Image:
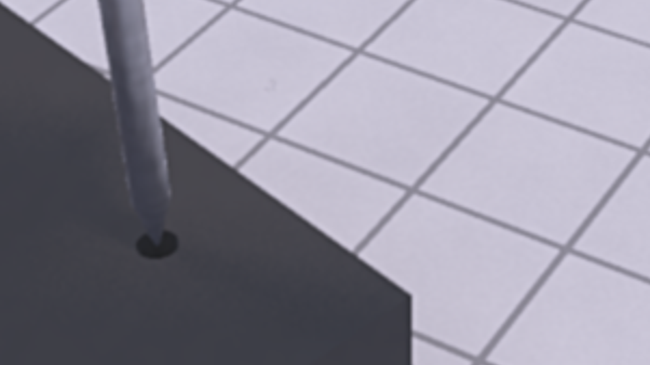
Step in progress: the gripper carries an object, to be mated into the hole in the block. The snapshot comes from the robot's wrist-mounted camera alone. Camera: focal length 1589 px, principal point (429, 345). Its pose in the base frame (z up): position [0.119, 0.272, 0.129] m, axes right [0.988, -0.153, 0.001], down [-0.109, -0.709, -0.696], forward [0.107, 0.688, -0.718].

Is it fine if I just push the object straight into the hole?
Yes. It's lined up and straight, so guide it straight in.

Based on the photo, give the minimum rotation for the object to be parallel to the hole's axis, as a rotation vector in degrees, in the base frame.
[0, -1, 0]

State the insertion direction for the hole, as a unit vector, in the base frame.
[0.00, 0.00, -1.00]

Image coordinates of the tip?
(157, 242)

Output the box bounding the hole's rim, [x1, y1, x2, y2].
[135, 229, 179, 259]

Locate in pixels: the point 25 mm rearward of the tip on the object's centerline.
(122, 10)

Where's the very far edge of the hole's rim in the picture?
(155, 230)

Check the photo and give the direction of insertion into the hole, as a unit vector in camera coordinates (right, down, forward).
[0.00, 0.70, 0.72]

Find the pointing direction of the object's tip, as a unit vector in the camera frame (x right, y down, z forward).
[-0.01, 0.70, 0.72]

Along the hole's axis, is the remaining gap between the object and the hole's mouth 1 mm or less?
yes

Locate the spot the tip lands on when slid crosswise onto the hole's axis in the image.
(157, 243)

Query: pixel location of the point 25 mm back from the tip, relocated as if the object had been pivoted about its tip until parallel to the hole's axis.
(118, 10)

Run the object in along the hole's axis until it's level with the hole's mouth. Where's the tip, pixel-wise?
(157, 244)

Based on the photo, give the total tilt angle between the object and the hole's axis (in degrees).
1 degree
